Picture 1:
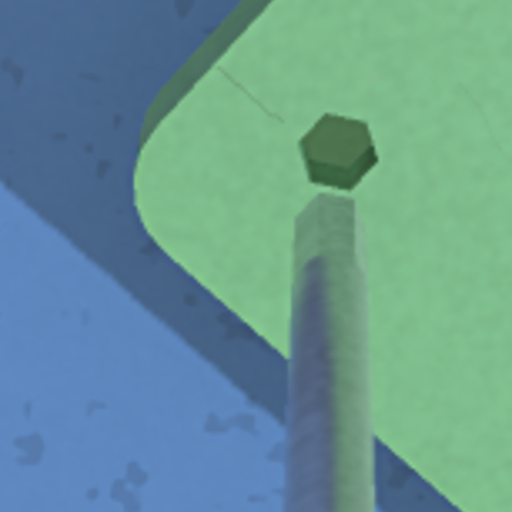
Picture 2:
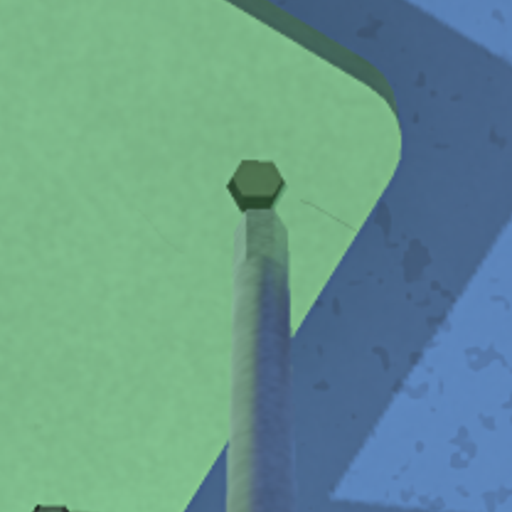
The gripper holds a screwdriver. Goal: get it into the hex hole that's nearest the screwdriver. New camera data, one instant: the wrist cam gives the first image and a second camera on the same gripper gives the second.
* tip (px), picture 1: x=330, y=224
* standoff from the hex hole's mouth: 10.8 mm
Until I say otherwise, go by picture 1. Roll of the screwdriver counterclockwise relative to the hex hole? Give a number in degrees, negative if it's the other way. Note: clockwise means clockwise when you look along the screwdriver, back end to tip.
1.9
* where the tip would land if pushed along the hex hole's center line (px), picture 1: x=328, y=158
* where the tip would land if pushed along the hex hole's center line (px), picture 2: x=263, y=181
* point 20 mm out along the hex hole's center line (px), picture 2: x=252, y=284
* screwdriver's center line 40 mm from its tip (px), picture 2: x=261, y=487
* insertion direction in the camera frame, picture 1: [0.00, -0.46, 0.89]
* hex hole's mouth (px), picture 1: x=337, y=152
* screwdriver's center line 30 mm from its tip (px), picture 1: x=329, y=449
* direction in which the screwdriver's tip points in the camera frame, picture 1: [0.01, -0.45, 0.89]
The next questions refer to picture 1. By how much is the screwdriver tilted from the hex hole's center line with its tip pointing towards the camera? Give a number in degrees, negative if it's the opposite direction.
-0.7
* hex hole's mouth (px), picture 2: x=257, y=187
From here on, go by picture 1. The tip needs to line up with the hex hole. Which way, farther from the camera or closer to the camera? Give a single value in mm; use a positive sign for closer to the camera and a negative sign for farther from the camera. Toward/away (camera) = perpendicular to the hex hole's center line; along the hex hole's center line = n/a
0.3
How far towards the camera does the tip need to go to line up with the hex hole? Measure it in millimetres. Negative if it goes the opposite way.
0.3
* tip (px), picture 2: x=260, y=230
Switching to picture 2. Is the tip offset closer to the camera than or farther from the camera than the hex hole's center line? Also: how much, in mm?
closer, 0.4 mm
